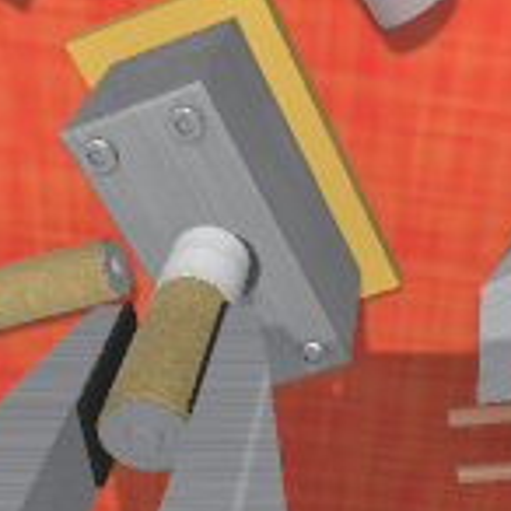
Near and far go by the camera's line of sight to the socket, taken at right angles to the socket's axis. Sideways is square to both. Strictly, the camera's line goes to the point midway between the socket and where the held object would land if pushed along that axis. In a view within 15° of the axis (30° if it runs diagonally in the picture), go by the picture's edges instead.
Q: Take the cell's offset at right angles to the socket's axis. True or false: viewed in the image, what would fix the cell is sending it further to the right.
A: True
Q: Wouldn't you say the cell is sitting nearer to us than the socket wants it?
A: Yes
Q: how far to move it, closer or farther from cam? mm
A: farther, 2.8 mm
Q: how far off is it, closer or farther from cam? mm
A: closer, 2.8 mm
